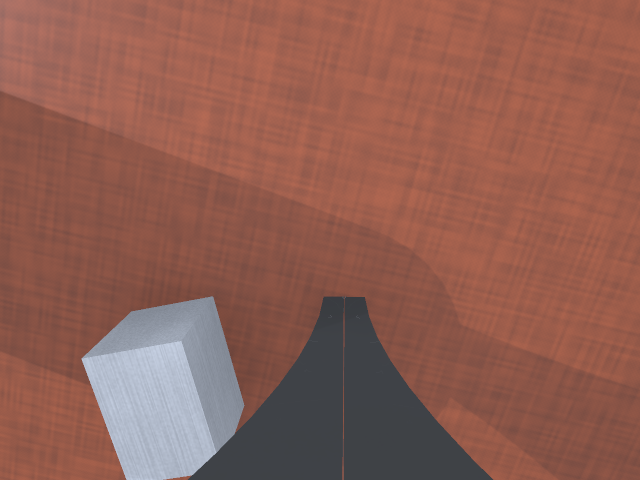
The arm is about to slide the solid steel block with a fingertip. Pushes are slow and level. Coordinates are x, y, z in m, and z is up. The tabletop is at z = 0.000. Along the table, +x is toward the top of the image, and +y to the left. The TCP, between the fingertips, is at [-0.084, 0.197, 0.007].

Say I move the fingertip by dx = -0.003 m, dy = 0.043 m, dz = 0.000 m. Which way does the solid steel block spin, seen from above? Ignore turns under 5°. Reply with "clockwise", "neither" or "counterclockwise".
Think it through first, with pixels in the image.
The push goes from [344, 316] to [194, 322].
In the image, it goes mostly left.
The center of mass is at [173, 385]. Projected to the push's height, it's at [182, 370].
The push's line passes above the center of mass.
Pushing left, above the center of mass, turns it counterclockwise.
Answer: counterclockwise
